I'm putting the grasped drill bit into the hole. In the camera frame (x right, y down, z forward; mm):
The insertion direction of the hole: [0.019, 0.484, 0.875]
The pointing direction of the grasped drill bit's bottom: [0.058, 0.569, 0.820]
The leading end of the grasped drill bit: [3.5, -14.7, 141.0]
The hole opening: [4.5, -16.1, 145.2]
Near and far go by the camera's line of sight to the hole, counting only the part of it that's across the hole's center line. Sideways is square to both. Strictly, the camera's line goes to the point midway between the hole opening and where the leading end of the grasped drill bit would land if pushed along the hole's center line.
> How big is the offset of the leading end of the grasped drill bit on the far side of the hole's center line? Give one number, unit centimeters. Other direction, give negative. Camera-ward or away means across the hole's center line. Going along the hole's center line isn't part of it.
-0.34
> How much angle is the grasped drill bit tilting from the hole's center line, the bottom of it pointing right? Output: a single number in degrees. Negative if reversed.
2
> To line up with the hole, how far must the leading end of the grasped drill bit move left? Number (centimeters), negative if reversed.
-0.09
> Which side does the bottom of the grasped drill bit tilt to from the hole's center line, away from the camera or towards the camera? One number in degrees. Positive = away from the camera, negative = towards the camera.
-6
